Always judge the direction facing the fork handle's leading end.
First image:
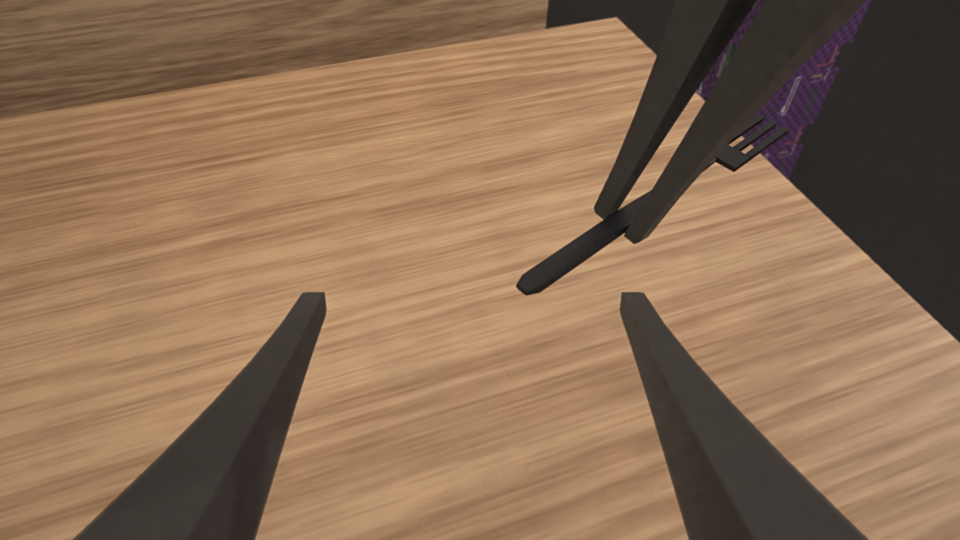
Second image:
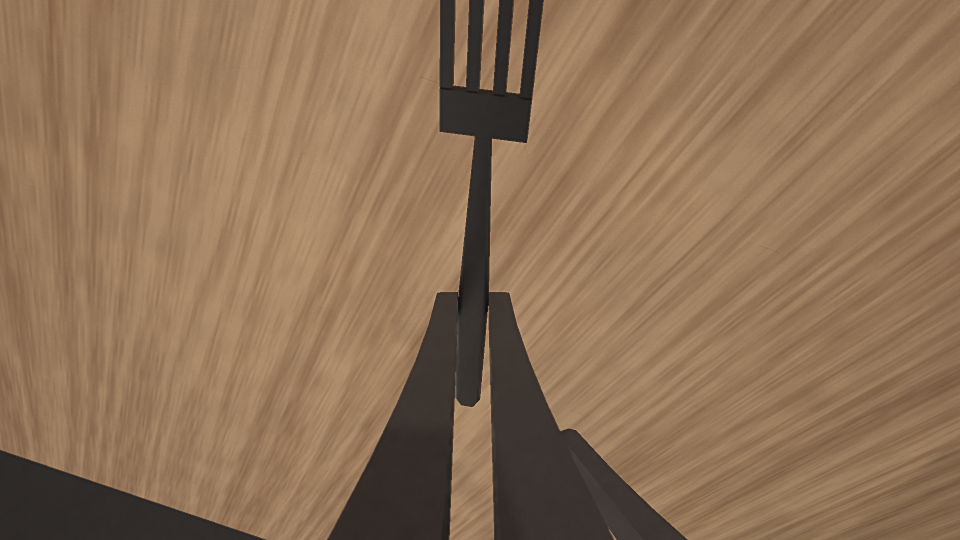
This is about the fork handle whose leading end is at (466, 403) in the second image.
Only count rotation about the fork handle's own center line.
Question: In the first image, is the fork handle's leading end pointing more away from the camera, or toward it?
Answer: toward
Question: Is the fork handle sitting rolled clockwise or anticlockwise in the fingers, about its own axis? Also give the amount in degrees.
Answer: anticlockwise, 9 degrees
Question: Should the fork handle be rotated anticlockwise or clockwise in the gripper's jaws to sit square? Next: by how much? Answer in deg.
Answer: clockwise, 9 degrees
